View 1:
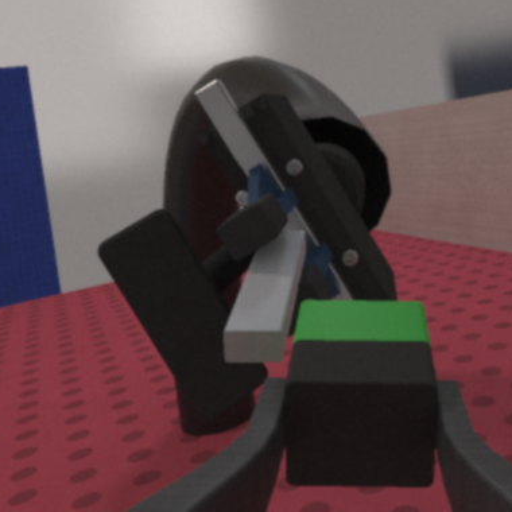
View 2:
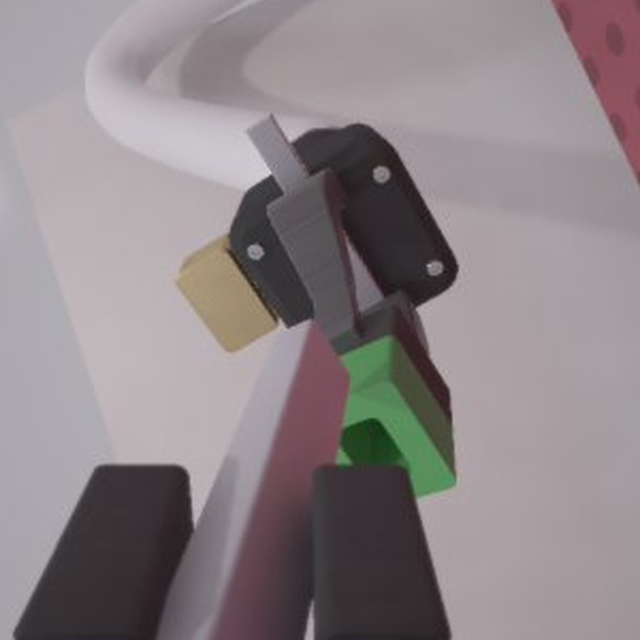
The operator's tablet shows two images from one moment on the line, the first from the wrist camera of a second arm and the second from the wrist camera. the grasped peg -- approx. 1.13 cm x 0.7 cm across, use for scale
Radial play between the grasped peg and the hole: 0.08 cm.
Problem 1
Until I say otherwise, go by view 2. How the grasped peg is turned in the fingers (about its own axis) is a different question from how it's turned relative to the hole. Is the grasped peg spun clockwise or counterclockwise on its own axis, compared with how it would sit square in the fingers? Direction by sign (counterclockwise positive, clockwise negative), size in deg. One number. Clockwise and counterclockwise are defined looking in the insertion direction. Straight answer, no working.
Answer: 32.2

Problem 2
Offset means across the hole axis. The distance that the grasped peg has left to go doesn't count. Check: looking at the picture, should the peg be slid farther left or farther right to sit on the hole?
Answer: Farther right

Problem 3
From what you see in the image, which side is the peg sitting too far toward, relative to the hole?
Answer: The left

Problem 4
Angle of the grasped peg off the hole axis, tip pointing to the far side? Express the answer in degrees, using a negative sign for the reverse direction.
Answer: 0.0

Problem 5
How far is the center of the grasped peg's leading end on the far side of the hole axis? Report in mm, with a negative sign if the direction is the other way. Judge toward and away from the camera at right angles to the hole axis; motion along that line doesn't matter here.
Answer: -17.9

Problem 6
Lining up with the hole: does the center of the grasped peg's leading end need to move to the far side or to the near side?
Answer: Far side
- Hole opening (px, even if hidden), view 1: (361, 345)
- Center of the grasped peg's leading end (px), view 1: (253, 346)
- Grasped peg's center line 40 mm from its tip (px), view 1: (280, 255)
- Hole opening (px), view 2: (372, 452)
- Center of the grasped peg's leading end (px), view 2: (312, 357)
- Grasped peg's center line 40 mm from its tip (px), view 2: (237, 620)
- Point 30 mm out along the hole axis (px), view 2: (354, 633)
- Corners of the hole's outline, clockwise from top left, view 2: (329, 432), (376, 415), (415, 472), (369, 487)
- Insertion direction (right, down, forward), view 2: [0.18, -0.47, 0.86]
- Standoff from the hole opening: 2.5 mm
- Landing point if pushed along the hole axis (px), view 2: (315, 348)
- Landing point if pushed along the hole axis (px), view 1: (250, 354)
